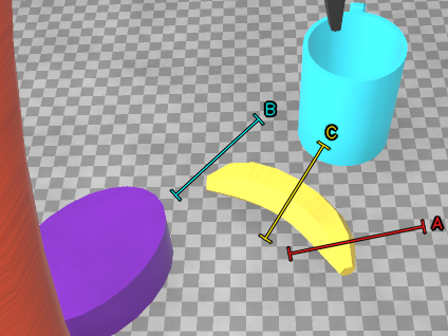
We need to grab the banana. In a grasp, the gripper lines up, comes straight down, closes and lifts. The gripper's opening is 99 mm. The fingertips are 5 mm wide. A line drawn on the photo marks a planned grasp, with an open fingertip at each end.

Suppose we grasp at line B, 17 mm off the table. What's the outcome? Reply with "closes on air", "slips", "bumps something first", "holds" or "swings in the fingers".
closes on air
